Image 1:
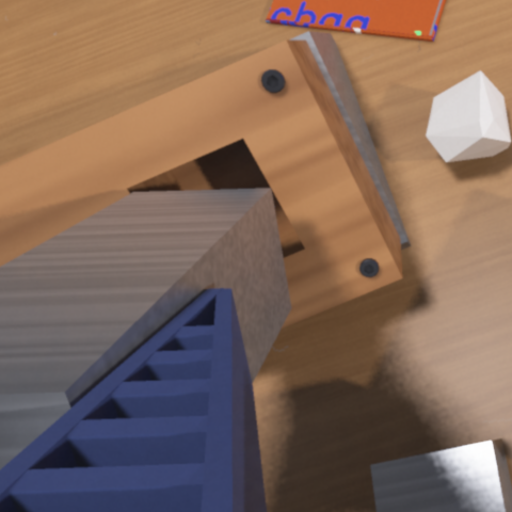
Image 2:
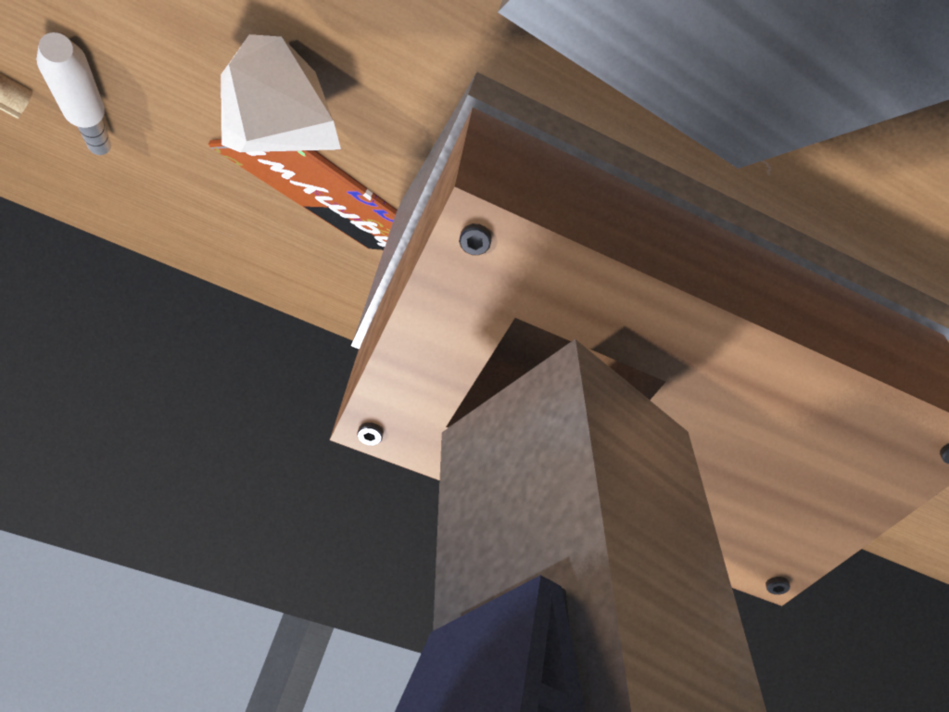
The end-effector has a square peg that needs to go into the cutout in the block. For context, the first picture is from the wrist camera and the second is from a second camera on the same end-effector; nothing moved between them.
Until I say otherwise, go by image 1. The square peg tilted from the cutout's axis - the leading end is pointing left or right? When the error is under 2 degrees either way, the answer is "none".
right
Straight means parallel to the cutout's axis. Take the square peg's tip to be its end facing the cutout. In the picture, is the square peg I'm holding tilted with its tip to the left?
No
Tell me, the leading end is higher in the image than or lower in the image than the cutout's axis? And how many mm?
lower, 3.8 mm
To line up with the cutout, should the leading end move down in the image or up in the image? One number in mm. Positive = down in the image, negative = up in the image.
-3.8
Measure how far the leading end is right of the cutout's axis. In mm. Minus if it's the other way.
1.4
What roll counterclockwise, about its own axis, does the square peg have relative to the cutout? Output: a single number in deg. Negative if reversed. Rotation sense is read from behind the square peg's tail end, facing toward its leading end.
-20
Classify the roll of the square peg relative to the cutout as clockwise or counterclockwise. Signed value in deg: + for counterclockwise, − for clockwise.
-20
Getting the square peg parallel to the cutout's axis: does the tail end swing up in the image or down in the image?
up
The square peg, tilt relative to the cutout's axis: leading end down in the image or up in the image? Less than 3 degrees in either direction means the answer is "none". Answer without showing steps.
none
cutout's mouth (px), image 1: (219, 219)
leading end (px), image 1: (216, 253)
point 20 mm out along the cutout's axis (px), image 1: (186, 255)
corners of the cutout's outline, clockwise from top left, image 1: (126, 188), (243, 138), (305, 248), (198, 294)
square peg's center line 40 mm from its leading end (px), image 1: (96, 378)
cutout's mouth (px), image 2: (551, 405)
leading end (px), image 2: (564, 432)
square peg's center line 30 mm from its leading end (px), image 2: (587, 627)
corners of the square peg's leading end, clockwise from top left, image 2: (441, 432), (575, 338), (688, 431), (556, 506)
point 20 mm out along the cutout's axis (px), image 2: (550, 506)
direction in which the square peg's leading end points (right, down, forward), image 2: [0.00, -0.67, 0.74]
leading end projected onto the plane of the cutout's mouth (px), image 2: (564, 388)
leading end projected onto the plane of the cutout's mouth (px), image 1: (229, 237)
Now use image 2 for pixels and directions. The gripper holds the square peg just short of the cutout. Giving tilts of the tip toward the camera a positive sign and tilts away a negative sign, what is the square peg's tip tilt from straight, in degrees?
+3°
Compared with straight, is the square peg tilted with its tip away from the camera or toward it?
It's tilted with its tip toward the camera.
